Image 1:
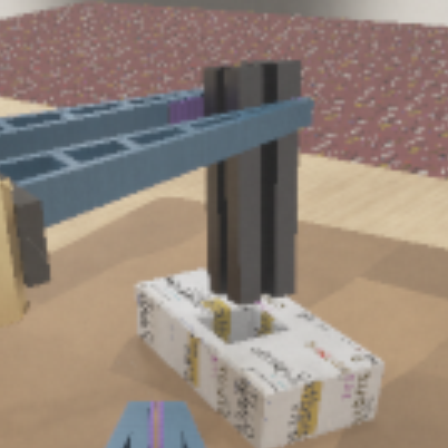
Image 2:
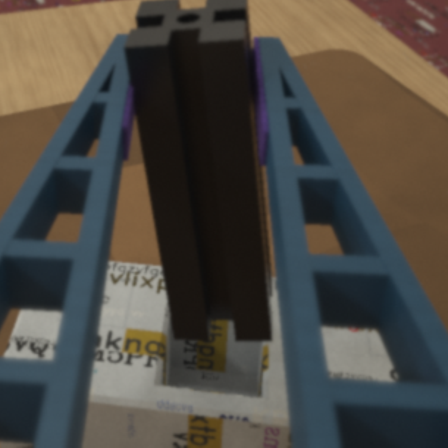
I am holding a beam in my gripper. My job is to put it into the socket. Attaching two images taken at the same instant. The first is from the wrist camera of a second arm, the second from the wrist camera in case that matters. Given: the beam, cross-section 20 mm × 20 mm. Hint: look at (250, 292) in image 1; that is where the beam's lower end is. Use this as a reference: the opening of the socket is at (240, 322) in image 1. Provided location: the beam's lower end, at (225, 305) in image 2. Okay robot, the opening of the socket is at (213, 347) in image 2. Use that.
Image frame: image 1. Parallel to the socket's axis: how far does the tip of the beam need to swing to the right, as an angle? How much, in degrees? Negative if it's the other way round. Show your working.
Tip at (250, 292)
50 mm back along its center line: (250, 129)
If it were straight, that would be at (262, 133)
The difference has a component of 12.4 px to the left
At about 3.49 px/mm, that's 12.4 / 3.49 = 3.6 mm
Its rear end leans asin(3.6 / 50) = 4° that way, so its tip points to the right
=> -4
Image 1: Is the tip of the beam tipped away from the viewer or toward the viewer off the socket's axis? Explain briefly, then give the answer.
If it were straight, the beam would be seen about 65° from end-on
It's seen about 72° from end-on
Its rear end leans 72 - 65 = 7° away from the viewer, so its tip points toward the viewer
=> Toward
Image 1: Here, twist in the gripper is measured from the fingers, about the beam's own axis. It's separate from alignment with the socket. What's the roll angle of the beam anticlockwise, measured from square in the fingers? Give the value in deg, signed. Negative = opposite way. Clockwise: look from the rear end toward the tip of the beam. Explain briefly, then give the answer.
Across its tip, its midline runs from (223, 298) to (277, 286)
Square in the fingers, that would run from (225, 299) to (276, 285)
So it's rolled about 4° clockwise
=> -4
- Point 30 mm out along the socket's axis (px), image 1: (246, 235)
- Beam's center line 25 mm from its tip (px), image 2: (213, 212)
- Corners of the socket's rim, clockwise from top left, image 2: (170, 306), (263, 316), (263, 394), (159, 381)
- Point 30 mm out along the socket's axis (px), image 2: (219, 242)
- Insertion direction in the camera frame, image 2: [0.02, 0.88, 0.48]
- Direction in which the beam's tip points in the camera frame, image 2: [0.16, 0.88, 0.45]
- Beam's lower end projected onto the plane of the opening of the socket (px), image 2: (222, 342)
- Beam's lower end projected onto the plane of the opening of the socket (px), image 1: (248, 323)
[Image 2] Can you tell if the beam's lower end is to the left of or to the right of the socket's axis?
Right
